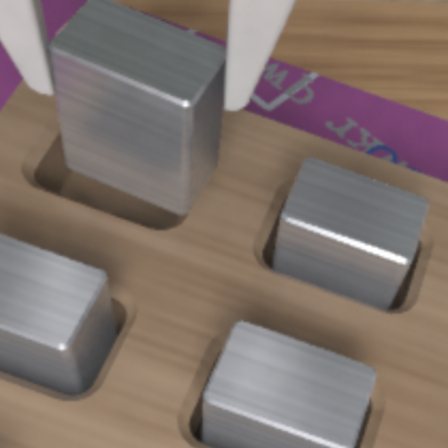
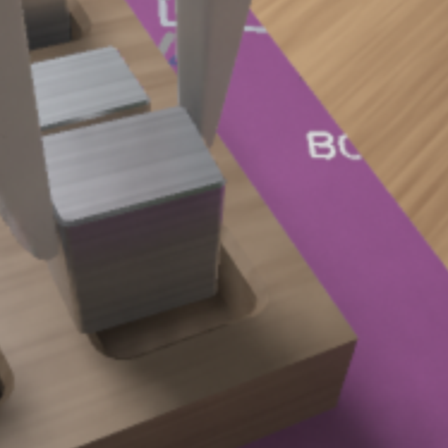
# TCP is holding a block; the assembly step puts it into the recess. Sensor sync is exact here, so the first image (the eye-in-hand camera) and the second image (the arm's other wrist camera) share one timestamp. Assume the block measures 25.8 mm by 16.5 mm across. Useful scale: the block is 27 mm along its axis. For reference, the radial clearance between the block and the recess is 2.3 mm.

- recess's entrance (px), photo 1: [120, 162]
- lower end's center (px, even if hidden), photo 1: [143, 165]
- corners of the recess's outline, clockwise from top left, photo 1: [72, 102], [209, 151], [170, 227], [24, 175]
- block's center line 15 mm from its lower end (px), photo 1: [142, 104]
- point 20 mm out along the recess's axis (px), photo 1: [109, 82]
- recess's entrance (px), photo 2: [165, 285]
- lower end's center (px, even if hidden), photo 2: [133, 279]
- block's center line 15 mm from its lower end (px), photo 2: [129, 218]
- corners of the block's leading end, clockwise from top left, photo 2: [49, 264], [180, 228], [215, 294], [82, 334]
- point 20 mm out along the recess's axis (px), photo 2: [163, 198]
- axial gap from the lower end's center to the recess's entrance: 2.8 mm
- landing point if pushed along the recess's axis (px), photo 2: [134, 290]
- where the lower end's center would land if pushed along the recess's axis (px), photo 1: [144, 175]
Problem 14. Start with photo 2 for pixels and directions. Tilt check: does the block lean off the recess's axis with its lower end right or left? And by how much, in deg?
0°
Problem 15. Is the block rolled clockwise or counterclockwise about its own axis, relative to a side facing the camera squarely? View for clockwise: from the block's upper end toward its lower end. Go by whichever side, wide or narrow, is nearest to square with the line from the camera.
counterclockwise
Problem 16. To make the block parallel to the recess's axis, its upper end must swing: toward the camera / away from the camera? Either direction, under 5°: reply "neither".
neither
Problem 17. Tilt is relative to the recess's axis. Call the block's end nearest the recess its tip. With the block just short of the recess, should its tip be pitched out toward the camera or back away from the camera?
Out toward the camera
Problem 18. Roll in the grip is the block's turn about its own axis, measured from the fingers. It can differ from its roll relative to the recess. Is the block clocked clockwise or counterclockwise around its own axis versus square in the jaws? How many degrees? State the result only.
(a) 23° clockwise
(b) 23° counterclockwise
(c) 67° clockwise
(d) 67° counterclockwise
a
